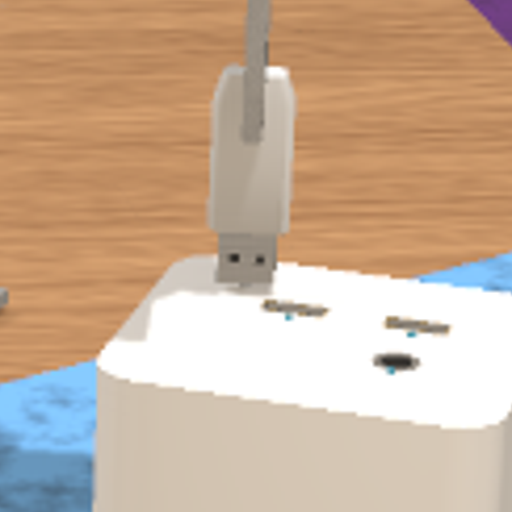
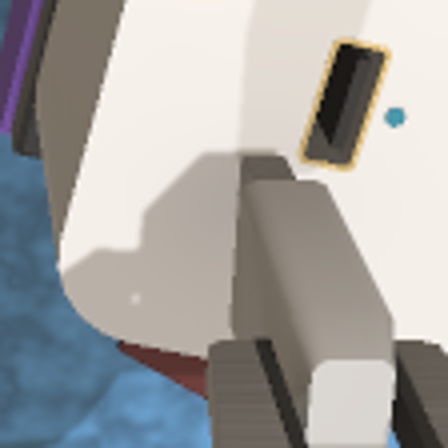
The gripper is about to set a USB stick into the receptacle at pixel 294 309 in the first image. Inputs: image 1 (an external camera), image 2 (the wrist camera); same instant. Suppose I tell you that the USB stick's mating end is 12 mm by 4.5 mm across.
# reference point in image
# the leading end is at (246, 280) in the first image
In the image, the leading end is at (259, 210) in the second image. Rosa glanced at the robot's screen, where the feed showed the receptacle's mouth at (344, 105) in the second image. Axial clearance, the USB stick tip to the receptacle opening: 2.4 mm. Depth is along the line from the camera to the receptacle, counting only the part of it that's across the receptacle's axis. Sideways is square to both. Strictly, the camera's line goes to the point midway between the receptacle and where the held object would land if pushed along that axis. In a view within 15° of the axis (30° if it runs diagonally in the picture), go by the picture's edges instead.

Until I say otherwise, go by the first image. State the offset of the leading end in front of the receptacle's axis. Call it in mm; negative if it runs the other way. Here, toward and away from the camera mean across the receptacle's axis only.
-8.3
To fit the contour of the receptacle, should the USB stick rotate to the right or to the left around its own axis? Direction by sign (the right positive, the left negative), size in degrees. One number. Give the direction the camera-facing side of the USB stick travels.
-12.4
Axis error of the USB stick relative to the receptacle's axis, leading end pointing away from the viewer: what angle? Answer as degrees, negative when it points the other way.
0.0
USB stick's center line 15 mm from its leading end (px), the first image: (249, 213)
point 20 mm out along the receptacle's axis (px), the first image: (299, 218)
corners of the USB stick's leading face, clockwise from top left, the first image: (217, 275), (275, 278), (274, 286), (216, 283)
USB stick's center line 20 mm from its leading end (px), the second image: (293, 293)
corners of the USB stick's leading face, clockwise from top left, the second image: (241, 154), (286, 154), (277, 264), (233, 264)
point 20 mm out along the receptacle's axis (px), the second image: (387, 179)
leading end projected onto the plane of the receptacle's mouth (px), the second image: (255, 201)
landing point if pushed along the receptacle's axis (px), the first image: (245, 291)
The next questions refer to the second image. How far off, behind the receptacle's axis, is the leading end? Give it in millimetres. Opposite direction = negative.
+5.3
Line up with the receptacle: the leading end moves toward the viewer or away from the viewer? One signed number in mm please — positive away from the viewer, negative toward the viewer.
-5.3
